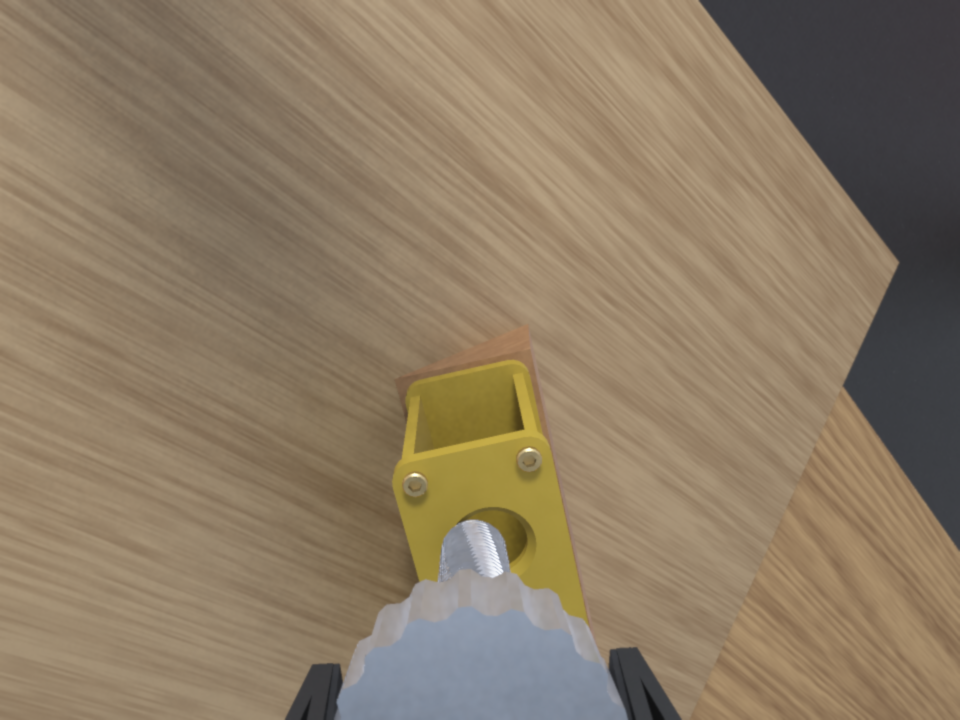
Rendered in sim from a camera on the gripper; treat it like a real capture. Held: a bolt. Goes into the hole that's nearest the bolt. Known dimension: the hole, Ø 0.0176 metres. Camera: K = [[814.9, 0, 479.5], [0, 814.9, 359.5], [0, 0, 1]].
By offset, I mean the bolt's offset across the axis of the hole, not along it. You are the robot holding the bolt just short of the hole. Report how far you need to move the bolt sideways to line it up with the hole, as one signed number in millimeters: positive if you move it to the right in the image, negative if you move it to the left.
+4.7 mm
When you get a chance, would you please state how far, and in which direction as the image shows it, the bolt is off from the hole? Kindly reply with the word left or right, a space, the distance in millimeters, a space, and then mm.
left 4.7 mm
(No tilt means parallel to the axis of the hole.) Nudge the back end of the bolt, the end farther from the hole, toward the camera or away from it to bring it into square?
Away from it
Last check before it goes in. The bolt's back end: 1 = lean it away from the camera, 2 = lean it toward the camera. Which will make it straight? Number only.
1
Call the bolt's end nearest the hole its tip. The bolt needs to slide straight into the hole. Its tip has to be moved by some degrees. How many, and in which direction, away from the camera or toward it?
15 degrees, toward the camera.
